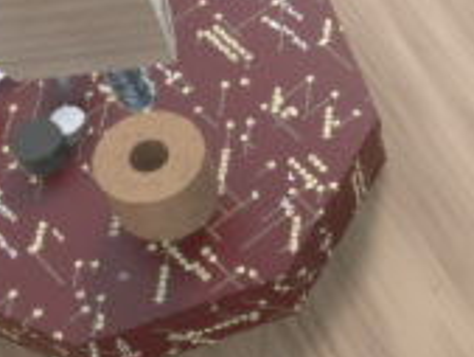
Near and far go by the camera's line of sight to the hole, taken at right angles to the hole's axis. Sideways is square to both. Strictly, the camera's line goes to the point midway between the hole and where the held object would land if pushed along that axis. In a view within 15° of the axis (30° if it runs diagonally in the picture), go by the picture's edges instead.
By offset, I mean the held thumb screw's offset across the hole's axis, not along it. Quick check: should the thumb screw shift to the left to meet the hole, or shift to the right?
It should shift to the left.
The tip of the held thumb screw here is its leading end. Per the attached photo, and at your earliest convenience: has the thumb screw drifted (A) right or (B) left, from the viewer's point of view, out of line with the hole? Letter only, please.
A
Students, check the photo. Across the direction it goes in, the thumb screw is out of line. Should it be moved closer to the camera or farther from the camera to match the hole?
Farther
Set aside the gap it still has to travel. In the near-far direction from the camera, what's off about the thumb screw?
It's too near the camera.
